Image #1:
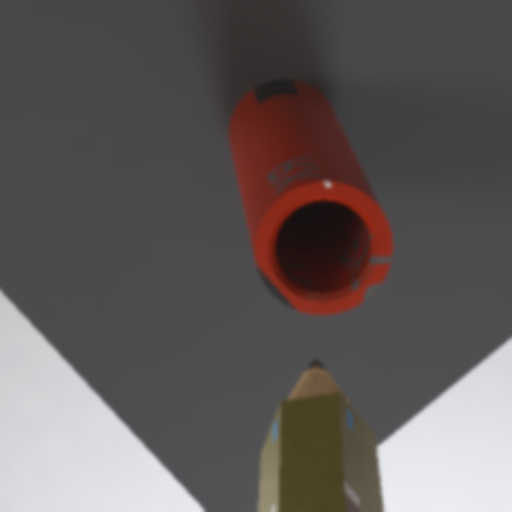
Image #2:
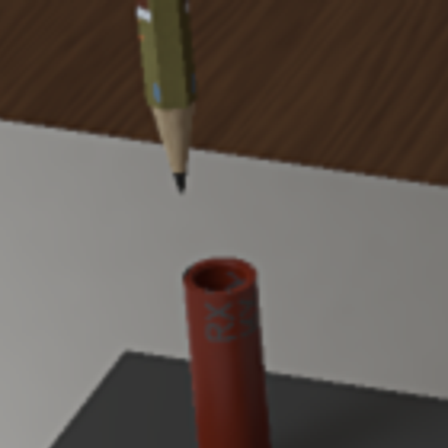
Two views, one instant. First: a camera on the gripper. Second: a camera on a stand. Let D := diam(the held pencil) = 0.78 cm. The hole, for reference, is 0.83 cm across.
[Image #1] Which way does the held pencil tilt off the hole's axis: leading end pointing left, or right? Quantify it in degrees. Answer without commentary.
Right, 5°
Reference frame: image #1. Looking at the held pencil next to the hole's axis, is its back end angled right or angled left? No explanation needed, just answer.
Left
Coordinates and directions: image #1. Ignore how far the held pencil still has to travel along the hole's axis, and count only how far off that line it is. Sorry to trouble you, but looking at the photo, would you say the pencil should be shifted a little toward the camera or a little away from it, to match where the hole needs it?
toward
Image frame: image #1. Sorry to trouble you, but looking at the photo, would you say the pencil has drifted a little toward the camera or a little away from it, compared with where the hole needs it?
away
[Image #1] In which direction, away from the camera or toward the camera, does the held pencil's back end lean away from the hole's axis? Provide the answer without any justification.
Toward
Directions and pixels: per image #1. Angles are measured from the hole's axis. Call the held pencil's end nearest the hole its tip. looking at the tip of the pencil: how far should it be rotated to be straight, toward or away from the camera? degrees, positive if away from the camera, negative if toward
-3°
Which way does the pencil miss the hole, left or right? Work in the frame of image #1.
left
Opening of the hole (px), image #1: [323, 248]
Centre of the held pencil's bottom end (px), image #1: [315, 364]
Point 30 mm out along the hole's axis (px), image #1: [373, 391]
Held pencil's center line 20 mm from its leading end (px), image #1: [319, 474]
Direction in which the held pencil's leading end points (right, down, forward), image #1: [0.05, -0.13, 0.99]
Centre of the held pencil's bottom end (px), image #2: [181, 192]
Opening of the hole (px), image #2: [219, 275]
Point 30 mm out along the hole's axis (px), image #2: [204, 104]
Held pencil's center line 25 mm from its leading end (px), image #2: [166, 40]
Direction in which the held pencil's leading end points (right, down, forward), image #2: [0.05, 0.86, 0.51]
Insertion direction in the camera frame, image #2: [0.03, 0.80, 0.60]
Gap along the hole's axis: 15.1 mm
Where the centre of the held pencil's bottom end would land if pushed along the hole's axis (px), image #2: [189, 277]
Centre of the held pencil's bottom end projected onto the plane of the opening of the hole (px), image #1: [297, 296]
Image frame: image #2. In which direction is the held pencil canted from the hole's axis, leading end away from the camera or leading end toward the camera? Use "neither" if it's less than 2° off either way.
Toward
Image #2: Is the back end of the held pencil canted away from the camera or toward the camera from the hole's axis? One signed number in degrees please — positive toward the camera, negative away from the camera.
-6
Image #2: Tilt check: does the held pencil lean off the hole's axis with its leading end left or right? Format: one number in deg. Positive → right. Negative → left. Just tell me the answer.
1
